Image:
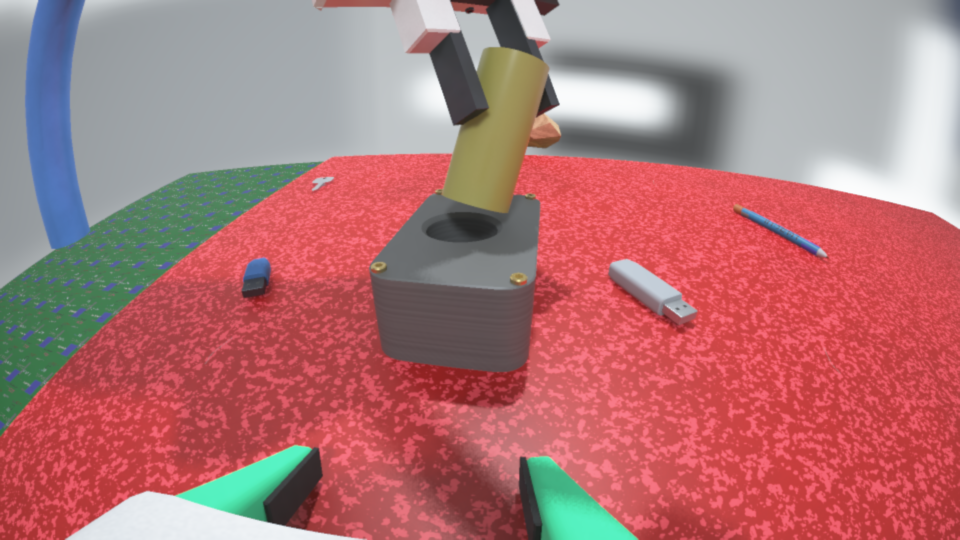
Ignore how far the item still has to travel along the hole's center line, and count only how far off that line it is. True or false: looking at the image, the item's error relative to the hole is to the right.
True
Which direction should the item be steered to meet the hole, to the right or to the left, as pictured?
It should be steered to the left.
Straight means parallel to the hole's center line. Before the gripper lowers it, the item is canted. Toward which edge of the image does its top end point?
Right
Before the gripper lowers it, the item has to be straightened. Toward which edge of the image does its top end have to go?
Left
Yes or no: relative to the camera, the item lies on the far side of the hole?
Yes
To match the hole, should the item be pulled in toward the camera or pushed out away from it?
Pulled in
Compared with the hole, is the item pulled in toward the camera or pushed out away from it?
Pushed out
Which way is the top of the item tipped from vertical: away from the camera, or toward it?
away
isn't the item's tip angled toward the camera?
yes
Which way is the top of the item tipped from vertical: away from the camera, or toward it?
away
